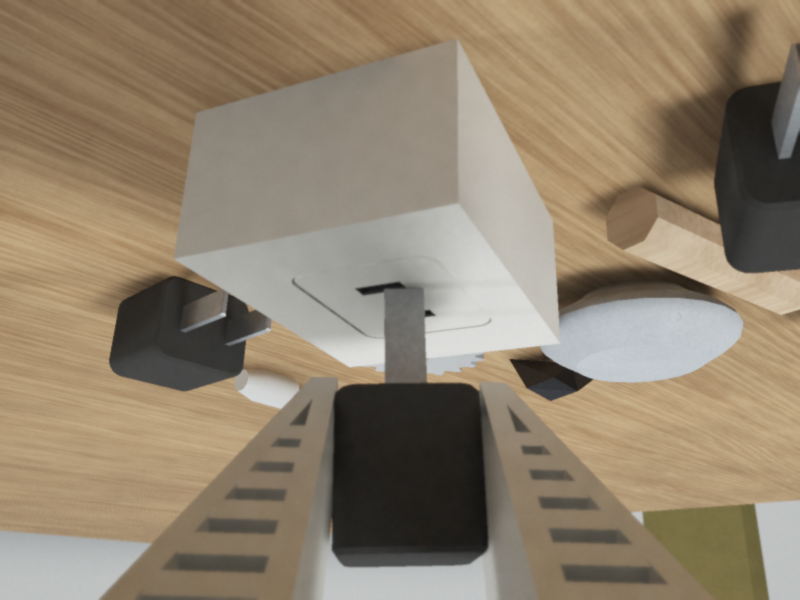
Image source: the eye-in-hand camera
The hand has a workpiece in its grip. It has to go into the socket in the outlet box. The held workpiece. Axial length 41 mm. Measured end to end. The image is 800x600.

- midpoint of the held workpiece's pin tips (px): (402, 304)
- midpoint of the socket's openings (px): (397, 302)
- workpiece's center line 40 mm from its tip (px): (408, 556)
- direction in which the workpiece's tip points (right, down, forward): [-0.02, -0.92, 0.40]
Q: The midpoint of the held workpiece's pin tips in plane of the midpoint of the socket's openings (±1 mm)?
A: yes
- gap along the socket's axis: 0.4 mm
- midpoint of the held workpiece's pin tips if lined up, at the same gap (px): (397, 305)
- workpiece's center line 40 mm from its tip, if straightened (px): (396, 556)
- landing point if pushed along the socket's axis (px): (403, 302)
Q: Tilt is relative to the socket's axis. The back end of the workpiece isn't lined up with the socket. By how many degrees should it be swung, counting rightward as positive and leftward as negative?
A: -3°
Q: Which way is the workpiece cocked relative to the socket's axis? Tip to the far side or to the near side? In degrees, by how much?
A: far side, 1 degree
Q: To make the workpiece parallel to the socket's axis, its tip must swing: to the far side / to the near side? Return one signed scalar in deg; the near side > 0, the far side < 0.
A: +1
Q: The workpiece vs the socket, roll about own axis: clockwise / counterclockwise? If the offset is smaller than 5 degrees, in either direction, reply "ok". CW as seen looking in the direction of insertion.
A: clockwise
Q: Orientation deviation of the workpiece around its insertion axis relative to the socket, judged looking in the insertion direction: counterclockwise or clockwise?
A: clockwise
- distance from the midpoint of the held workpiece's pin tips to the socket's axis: 1.1 mm
